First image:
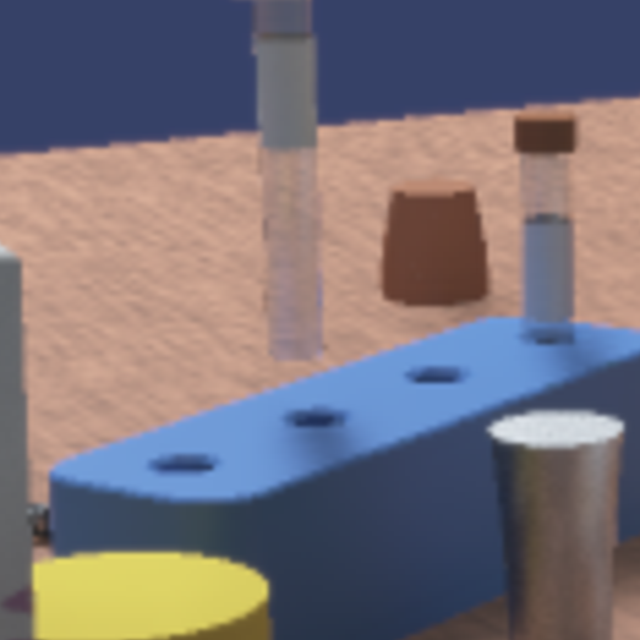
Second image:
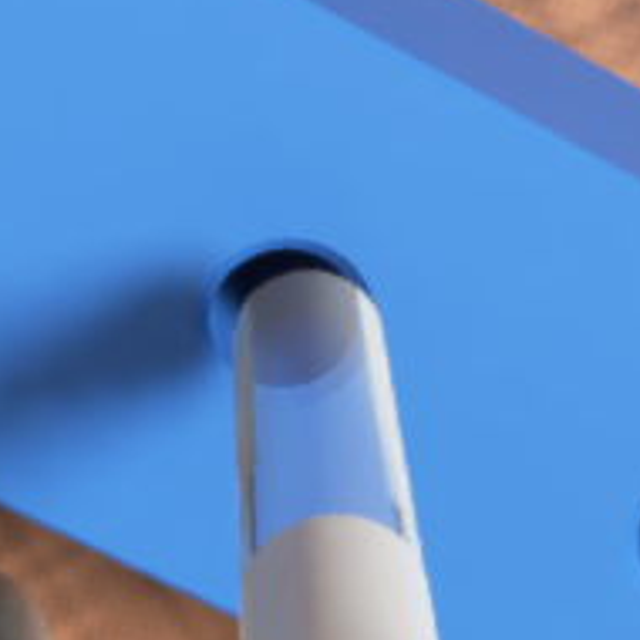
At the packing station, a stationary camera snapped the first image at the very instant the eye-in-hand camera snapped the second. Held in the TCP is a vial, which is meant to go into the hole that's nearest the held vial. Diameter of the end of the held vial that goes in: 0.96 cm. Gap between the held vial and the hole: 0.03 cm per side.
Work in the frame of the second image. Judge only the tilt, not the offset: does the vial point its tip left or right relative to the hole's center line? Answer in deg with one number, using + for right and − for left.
2
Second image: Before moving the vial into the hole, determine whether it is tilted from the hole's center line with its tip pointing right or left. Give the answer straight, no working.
right
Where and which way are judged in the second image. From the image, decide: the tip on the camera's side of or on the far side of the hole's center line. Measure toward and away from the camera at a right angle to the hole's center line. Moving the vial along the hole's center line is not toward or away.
camera's side
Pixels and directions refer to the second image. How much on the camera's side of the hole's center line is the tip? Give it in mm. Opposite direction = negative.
3.2
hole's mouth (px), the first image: [317, 417]
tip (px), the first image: [296, 355]
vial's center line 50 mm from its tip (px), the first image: [285, 67]
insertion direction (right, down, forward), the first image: [0.00, 0.98, 0.18]
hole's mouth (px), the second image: [284, 324]
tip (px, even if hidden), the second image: [306, 336]
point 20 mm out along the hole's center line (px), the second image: [305, 443]
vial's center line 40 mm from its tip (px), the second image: [336, 628]
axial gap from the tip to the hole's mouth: 10.8 mm
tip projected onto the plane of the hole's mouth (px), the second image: [295, 277]
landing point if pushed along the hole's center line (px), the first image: [297, 416]
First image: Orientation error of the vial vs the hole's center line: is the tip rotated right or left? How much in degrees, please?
right, 1°
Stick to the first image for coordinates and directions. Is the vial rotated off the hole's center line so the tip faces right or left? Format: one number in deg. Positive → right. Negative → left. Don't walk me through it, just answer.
1
